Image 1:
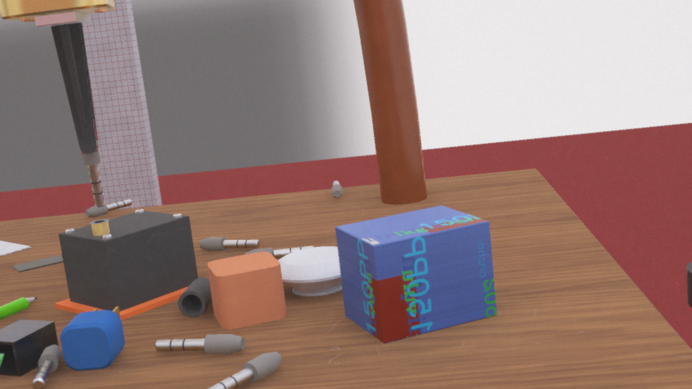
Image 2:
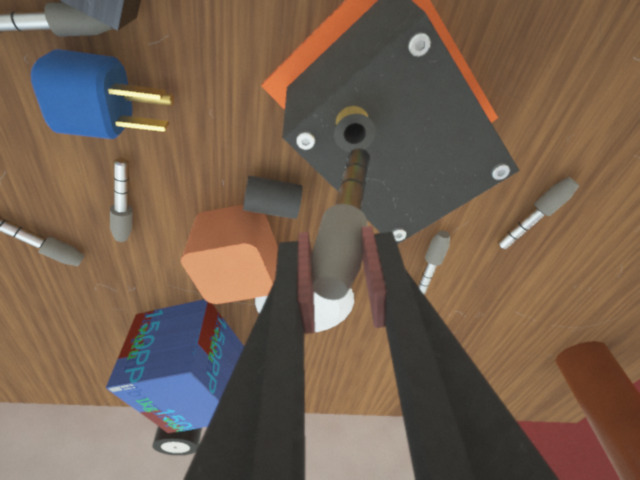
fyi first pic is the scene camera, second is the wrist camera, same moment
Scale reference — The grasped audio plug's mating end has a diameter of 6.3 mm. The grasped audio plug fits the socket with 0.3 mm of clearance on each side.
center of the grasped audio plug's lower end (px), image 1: [100, 205]
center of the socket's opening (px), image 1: [99, 221]
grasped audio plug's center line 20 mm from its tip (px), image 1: [94, 176]
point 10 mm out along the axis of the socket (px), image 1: [96, 206]
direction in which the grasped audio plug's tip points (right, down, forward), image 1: [0.06, 0.91, 0.41]
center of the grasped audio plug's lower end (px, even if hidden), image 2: [359, 156]
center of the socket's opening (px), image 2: [354, 133]
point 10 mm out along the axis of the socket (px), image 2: [358, 149]
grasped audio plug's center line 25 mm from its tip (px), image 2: [347, 209]
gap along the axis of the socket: 10.2 mm
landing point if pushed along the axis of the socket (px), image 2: [355, 140]
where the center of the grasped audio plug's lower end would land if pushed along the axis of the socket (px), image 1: [102, 221]
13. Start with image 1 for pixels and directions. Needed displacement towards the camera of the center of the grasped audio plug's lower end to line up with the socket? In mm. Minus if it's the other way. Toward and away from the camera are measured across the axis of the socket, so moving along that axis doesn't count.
0.0
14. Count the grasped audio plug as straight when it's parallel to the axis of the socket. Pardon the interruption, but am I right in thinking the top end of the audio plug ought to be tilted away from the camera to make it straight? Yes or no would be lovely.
Yes
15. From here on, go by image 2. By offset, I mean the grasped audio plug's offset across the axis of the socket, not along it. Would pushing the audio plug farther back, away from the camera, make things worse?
Yes
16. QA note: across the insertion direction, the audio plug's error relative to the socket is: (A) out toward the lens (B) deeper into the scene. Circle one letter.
B
